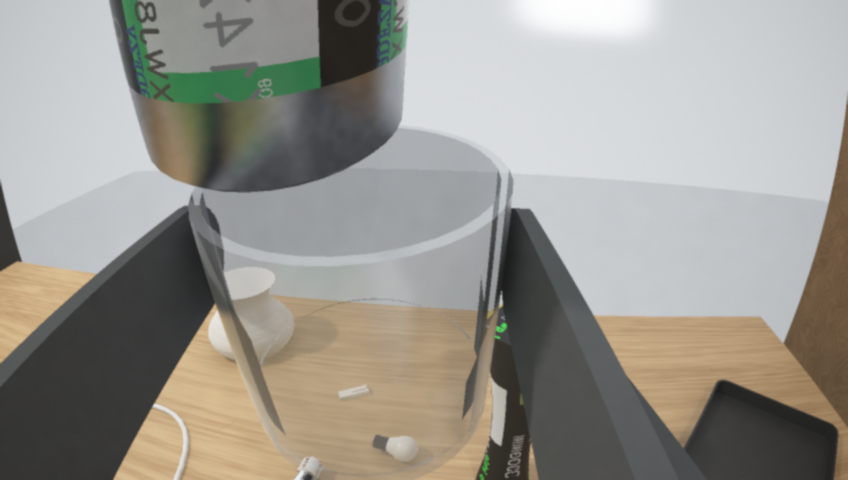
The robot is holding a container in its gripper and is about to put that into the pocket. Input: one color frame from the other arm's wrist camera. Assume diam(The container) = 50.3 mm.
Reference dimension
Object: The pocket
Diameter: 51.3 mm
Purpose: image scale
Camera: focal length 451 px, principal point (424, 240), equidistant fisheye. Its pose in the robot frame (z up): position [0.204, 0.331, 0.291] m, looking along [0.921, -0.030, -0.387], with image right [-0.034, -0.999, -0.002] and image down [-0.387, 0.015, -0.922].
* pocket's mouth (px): (348, 172)
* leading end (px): (273, 119)
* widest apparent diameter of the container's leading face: 234 px
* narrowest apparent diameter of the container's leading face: 114 px
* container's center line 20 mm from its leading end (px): (263, 20)
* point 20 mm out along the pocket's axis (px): (341, 55)
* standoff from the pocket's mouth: 6.6 mm
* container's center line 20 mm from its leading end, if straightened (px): (263, 17)
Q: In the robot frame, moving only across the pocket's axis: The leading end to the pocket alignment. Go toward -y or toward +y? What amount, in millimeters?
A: -y, 16.0 mm
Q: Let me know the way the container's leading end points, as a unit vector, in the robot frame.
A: [0.36, 0.06, -0.93]
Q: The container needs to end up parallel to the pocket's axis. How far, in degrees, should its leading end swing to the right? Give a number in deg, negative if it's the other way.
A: 1
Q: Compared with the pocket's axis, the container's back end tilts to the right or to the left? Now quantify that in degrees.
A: right, 1°
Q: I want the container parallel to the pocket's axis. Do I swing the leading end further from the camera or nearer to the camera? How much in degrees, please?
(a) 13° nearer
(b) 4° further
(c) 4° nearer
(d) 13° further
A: a
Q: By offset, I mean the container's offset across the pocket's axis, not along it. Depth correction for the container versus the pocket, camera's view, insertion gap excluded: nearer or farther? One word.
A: nearer
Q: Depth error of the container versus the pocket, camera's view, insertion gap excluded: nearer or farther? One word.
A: farther
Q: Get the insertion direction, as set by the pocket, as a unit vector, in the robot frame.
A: [0.16, 0.00, -0.99]
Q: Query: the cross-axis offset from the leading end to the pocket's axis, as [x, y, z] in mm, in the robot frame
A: [-12.3, -16.0, -2.0]
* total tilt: 13°
